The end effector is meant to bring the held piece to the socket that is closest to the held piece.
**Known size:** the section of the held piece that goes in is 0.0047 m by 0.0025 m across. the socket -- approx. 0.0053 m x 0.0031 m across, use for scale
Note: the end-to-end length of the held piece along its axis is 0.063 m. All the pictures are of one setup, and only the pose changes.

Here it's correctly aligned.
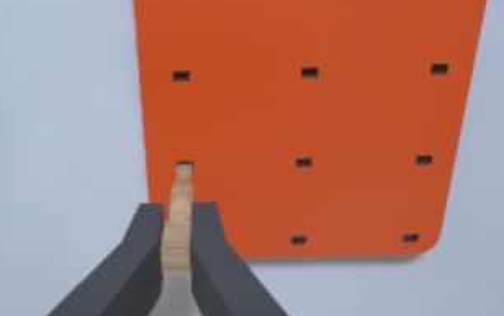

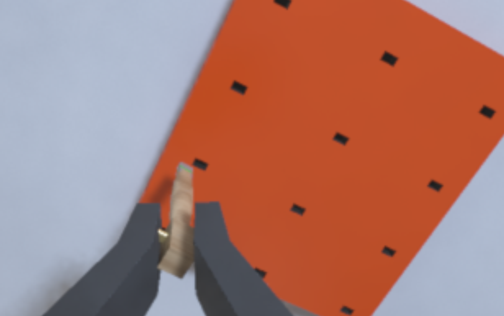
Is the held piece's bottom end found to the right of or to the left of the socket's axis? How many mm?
Left, 5.2 mm
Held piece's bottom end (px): (184, 167)
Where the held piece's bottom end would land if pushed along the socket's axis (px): (185, 157)

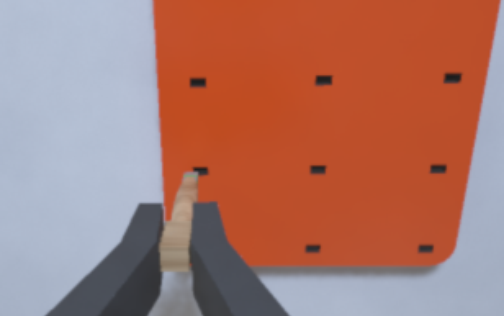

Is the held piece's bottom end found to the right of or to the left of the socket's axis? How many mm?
Left, 2.8 mm
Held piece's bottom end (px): (191, 175)
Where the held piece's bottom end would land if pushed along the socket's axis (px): (192, 171)

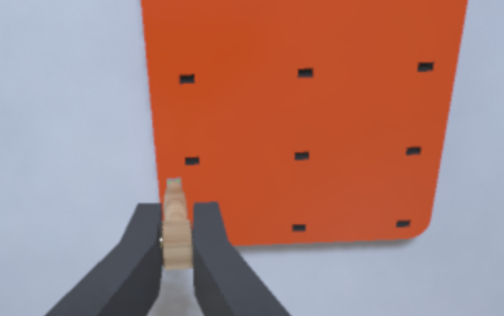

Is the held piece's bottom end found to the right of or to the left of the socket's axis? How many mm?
Left, 5.7 mm
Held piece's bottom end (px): (173, 181)
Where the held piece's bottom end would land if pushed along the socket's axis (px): (176, 161)

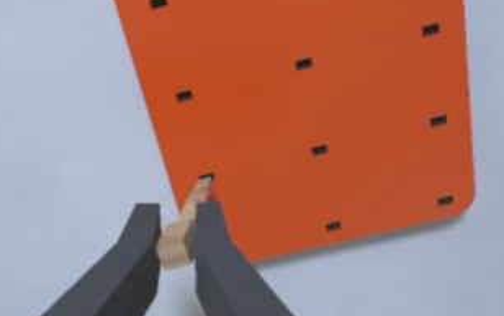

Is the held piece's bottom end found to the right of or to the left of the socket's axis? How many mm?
Left, 0.5 mm
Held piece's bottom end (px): (205, 182)
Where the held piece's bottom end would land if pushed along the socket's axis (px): (205, 173)

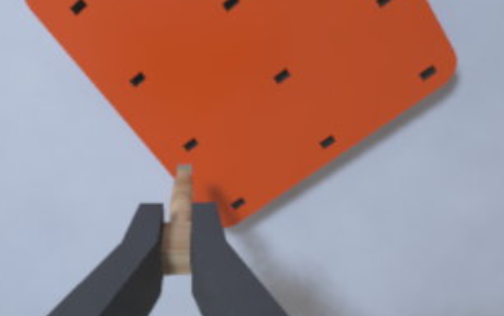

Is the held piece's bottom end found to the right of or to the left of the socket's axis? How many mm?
Left, 1.4 mm
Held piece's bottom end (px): (184, 167)
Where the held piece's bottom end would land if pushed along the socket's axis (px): (186, 147)

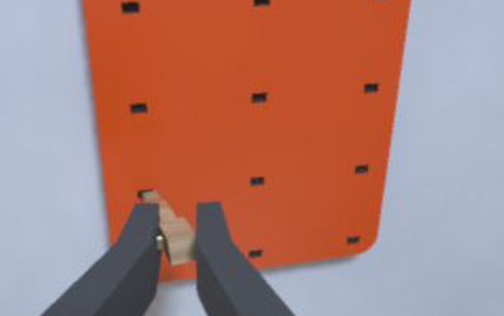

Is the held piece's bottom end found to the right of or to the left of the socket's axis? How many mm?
Right, 1.2 mm
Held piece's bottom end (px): (149, 195)
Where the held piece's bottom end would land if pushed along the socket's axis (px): (148, 193)

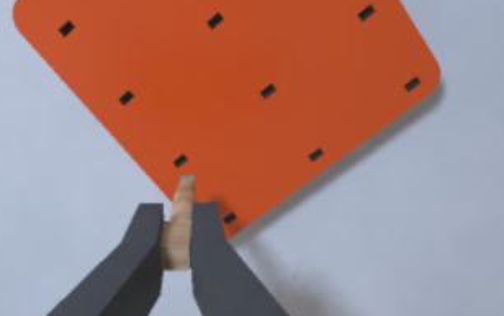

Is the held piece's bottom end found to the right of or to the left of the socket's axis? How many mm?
Right, 3.4 mm
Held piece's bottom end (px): (188, 178)
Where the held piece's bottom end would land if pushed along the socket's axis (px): (189, 160)
